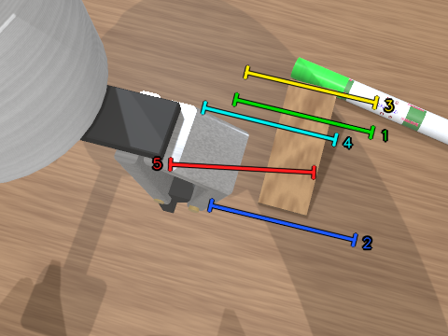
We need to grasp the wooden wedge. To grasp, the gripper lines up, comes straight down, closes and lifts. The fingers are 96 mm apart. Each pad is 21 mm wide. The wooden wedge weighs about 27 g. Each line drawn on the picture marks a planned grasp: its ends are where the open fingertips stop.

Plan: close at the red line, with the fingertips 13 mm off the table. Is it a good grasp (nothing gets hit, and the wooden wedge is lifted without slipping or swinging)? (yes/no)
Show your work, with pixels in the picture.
Open fingertips: [170, 164] and [313, 172]
Way in: a finger hits the wooden wedge at [321, 157].
Answer: no
